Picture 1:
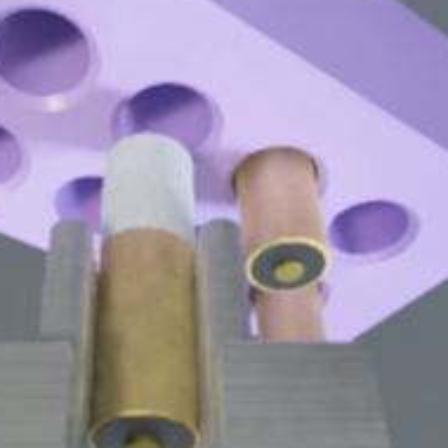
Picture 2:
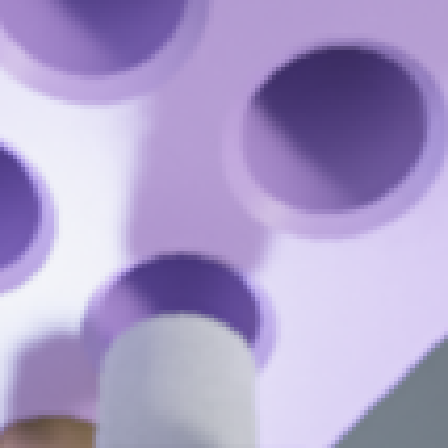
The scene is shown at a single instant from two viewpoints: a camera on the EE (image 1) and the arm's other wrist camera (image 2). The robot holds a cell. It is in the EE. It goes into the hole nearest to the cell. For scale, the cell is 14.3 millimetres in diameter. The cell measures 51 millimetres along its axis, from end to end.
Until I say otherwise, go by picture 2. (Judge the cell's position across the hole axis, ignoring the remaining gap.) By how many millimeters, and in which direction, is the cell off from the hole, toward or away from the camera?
3 mm toward the camera

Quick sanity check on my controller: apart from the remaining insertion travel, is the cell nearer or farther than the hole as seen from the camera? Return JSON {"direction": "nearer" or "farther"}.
{"direction": "nearer"}
